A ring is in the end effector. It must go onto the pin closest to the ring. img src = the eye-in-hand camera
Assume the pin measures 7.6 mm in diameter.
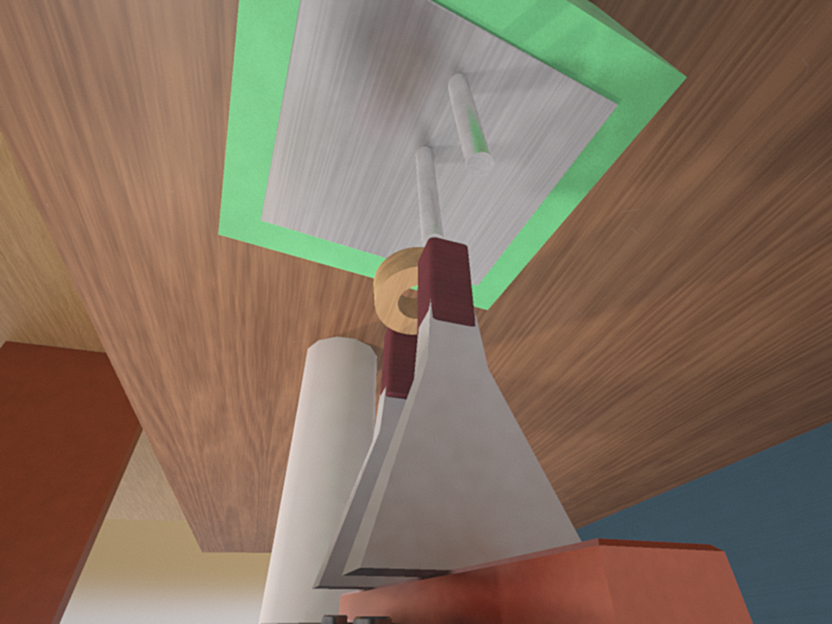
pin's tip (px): (433, 243)
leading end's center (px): (415, 282)
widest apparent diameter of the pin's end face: 23 px
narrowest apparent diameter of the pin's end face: 18 px
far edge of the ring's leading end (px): (419, 312)
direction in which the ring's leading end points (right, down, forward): [-0.13, -0.67, 0.74]
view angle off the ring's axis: 38.0°
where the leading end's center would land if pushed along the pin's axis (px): (413, 237)

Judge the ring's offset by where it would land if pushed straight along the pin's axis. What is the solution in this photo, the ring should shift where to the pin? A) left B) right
B

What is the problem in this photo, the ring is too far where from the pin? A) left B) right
A

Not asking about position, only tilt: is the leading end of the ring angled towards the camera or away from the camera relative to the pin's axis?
away

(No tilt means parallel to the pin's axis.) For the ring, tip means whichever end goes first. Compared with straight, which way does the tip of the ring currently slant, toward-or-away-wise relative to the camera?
Away from the camera

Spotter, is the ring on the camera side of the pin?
Yes
